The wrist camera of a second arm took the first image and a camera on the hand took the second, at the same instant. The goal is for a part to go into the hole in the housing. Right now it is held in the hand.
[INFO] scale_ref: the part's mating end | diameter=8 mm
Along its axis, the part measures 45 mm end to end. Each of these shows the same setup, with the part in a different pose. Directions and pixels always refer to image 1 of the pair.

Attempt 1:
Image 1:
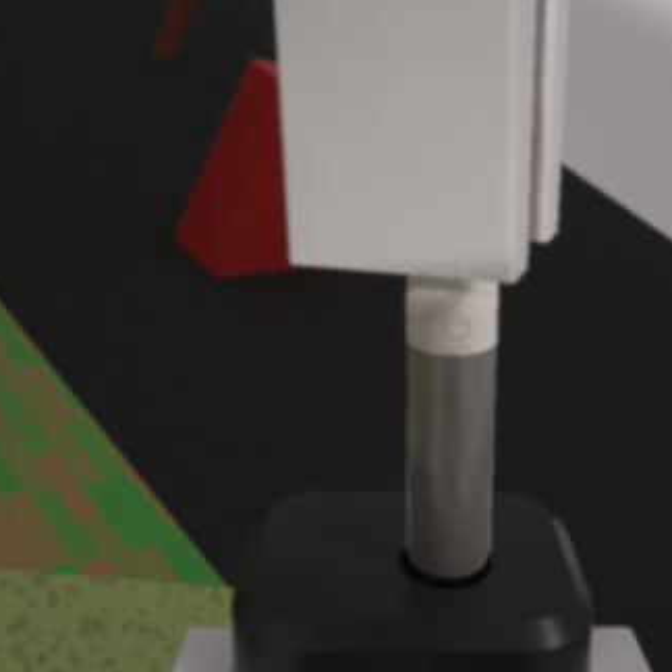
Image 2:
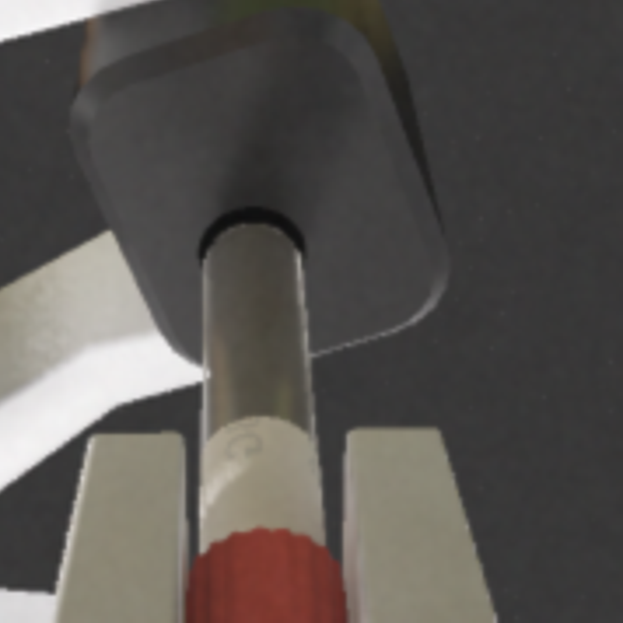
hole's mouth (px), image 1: (445, 561)

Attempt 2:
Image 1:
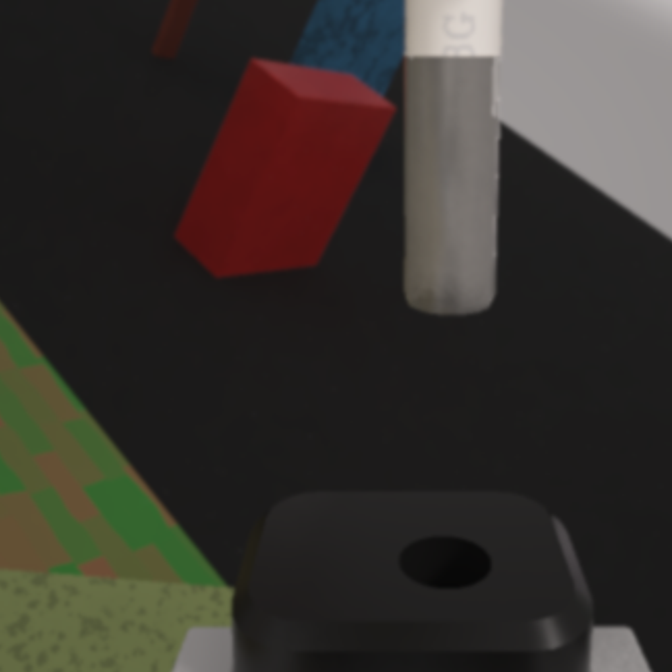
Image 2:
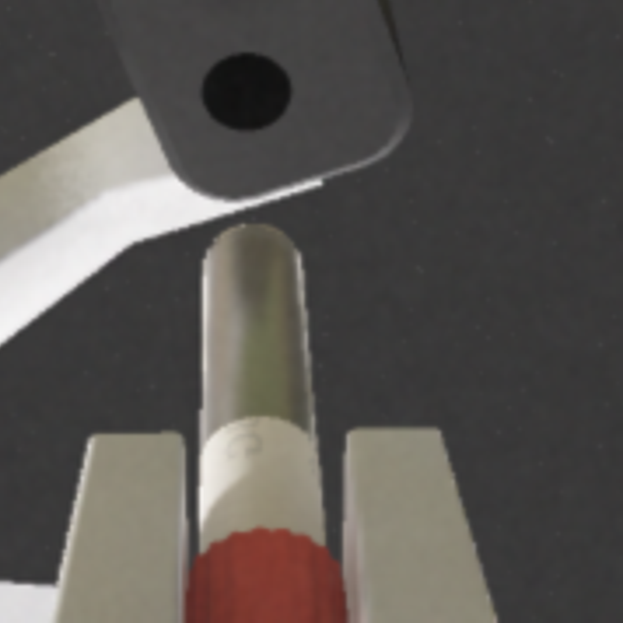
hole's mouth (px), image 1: (445, 561)

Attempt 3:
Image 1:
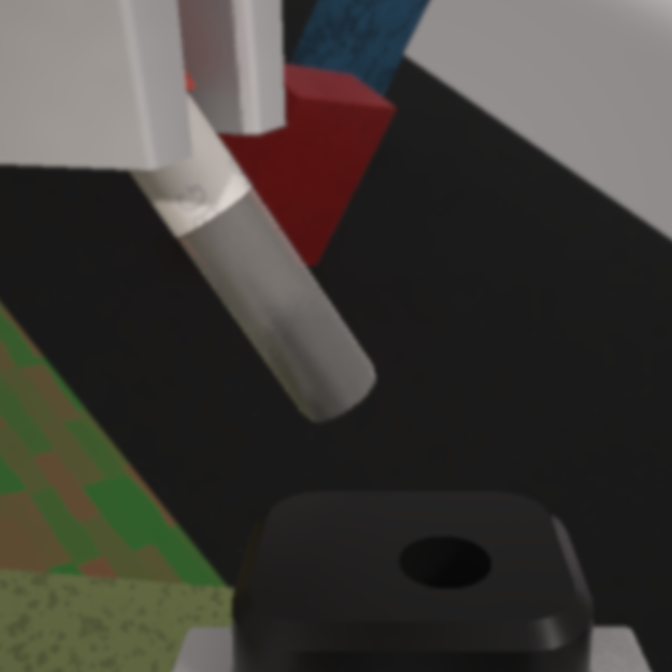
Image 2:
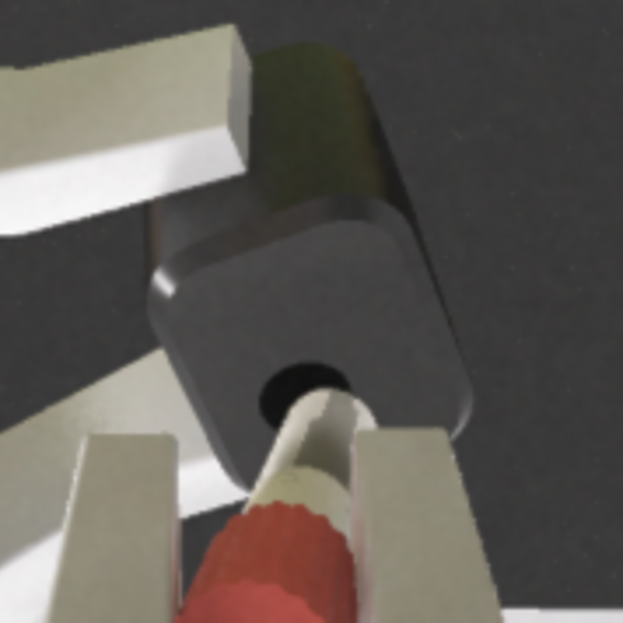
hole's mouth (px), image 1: (445, 561)

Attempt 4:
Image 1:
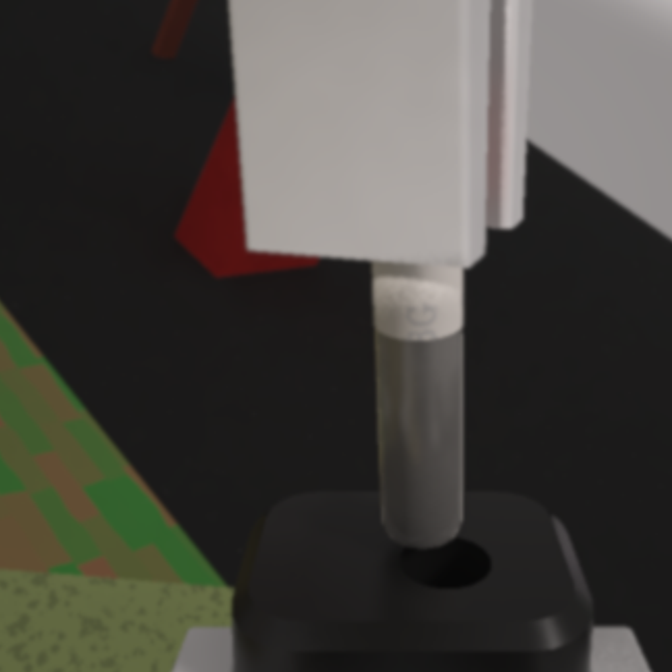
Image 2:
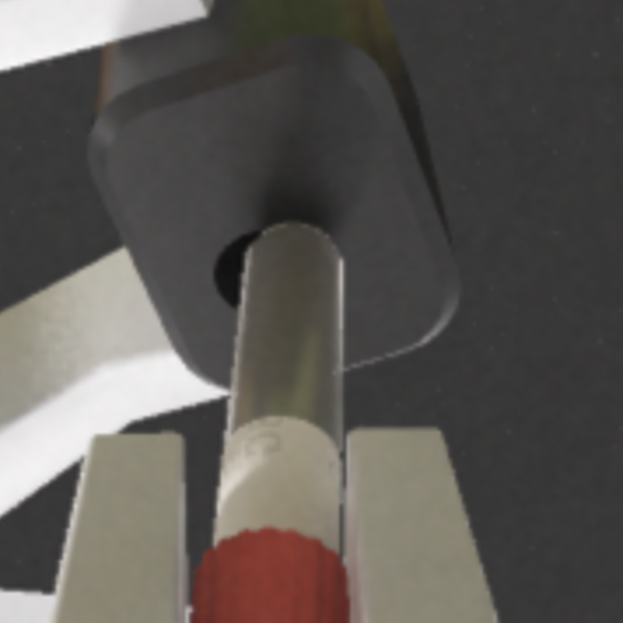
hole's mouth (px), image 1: (445, 561)
